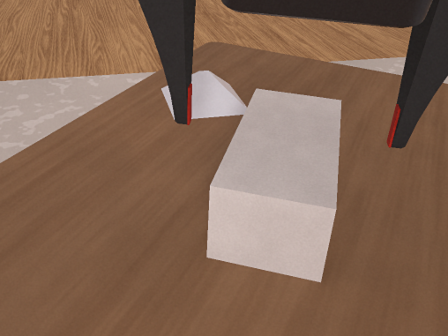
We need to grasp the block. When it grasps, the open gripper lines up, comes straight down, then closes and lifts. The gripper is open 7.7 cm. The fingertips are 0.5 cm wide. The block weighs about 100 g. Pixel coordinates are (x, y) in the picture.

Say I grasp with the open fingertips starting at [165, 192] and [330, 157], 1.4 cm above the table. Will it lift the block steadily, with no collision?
No
